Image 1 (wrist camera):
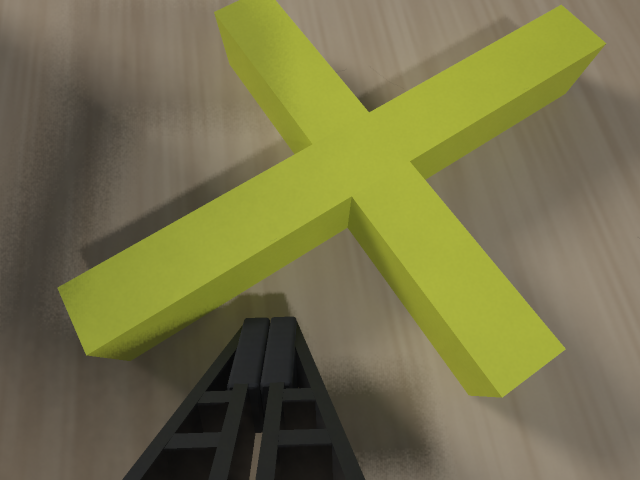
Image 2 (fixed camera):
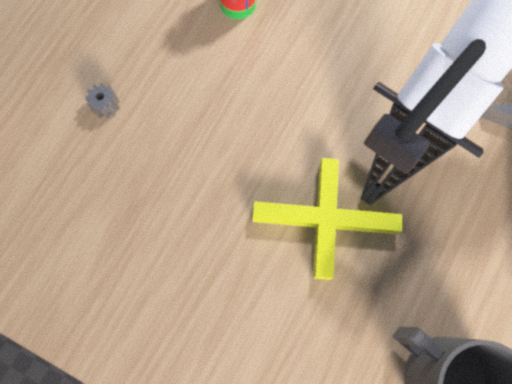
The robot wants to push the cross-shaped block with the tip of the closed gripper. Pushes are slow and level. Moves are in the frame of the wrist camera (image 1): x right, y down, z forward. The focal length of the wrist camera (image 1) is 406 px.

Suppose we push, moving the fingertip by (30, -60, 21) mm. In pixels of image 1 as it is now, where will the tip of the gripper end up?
(386, 115)

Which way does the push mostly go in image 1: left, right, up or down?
up

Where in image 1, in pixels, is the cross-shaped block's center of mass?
(357, 173)

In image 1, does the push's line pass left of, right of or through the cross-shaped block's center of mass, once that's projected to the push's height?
Through it

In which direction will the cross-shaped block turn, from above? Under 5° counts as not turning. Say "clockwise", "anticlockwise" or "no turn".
no turn

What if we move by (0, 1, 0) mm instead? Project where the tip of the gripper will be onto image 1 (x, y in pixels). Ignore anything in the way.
(272, 344)

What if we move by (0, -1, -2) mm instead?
(271, 336)
